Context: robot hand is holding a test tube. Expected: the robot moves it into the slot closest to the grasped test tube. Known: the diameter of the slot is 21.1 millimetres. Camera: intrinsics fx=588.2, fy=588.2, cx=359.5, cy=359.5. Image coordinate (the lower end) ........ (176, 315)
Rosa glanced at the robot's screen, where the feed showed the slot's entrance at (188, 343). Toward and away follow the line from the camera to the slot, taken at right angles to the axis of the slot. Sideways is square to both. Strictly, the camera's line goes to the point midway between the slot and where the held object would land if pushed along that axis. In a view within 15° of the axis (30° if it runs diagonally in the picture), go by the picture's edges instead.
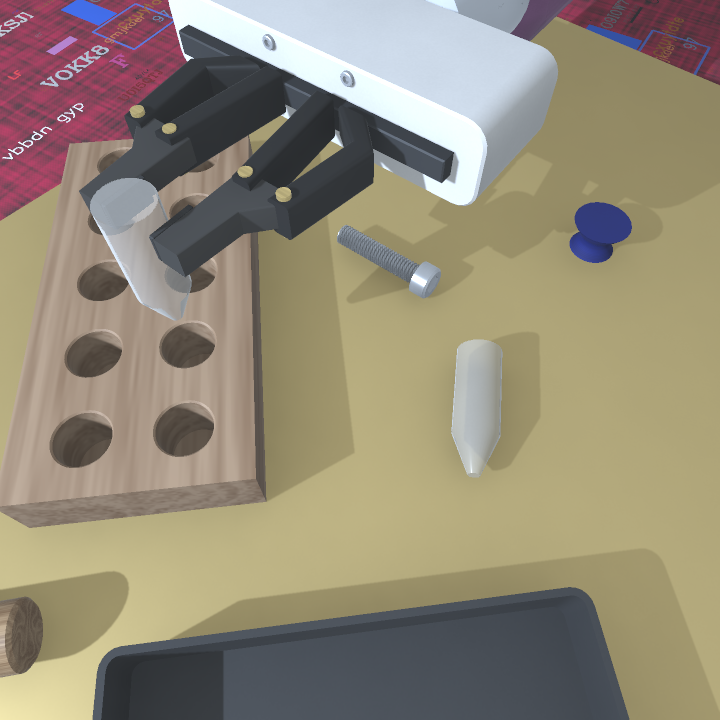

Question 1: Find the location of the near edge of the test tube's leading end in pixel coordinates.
(179, 319)
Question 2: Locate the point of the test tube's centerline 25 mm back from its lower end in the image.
(156, 270)
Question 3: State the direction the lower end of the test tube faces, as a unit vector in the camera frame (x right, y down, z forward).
[0.00, 0.51, 0.86]
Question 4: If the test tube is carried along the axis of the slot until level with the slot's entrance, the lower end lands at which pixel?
(191, 347)
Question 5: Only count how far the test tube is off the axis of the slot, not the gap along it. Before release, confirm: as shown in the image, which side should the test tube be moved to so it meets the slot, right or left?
Left
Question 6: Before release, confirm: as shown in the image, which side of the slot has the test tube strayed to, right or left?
Right
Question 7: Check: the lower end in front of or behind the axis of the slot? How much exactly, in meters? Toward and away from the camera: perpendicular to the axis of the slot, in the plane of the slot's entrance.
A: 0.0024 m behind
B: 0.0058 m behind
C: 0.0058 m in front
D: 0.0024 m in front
D
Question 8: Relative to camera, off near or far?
Near
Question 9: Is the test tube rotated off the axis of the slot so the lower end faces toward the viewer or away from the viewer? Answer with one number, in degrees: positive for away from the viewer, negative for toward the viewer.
0
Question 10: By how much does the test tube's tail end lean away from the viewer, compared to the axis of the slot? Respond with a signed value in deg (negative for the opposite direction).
0
